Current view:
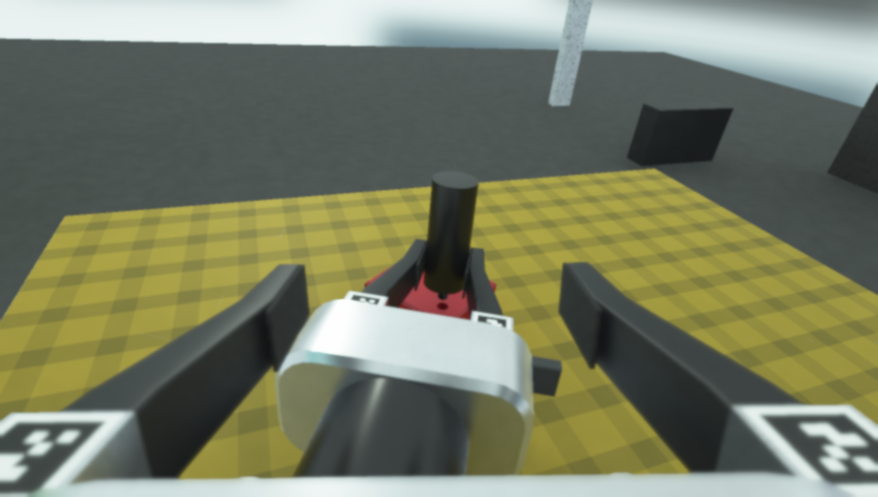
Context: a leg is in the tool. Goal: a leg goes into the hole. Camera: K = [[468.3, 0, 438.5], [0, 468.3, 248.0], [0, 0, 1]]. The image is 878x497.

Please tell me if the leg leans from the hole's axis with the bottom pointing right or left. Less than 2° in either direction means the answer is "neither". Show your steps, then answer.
Bottom at [442, 297]
50 mm back along its center line: [451, 217]
If it were straight, that would be at [450, 220]
The difference has a component of 0.6 px right
At about 1.95 px/mm, that's 0.6 / 1.95 = 0.3 mm
Its rear end leans asin(0.3 / 50) = 0° that way
Final answer: neither
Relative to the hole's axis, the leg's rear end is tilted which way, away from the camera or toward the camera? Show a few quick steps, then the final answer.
If it were straight, the leg would be seen about 52° from end-on
It's seen about 55° from end-on
Its rear end leans 55 - 52 = 3° away from the camera, so its bottom points toward the camera
Final answer: Away
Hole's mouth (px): [442, 306]
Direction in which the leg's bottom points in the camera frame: [-0.09, 0.87, 0.48]
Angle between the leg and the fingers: 89°
